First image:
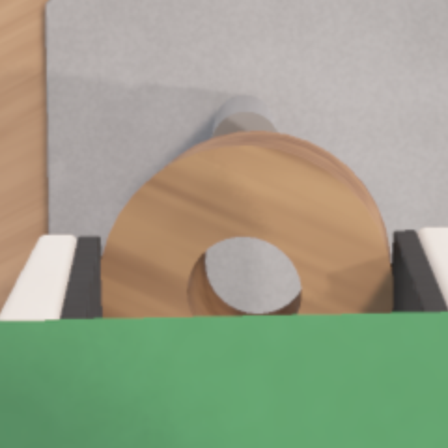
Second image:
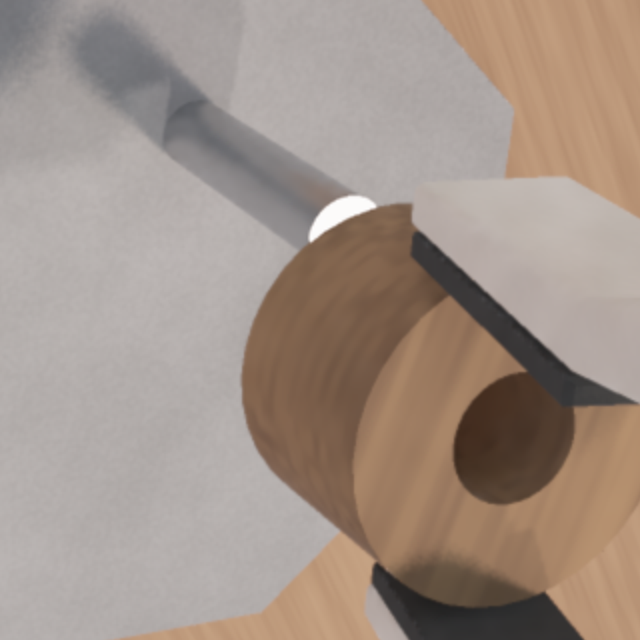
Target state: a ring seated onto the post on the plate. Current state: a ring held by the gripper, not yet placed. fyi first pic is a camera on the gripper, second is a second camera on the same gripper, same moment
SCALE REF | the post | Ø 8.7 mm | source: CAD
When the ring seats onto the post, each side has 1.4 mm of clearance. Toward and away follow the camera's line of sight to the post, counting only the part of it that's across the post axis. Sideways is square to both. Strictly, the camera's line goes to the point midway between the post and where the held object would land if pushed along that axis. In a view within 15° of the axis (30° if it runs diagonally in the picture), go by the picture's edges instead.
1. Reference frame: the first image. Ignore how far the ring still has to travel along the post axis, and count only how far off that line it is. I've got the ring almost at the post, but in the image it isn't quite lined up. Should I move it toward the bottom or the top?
top
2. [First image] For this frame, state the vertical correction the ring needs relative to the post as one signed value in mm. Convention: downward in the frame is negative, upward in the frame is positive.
+10.8 mm
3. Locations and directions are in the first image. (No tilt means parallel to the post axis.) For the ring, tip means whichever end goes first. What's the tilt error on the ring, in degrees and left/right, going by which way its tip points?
5.7° right
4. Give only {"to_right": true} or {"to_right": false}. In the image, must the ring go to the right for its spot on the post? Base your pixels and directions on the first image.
{"to_right": false}
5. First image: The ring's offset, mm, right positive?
1.2 mm
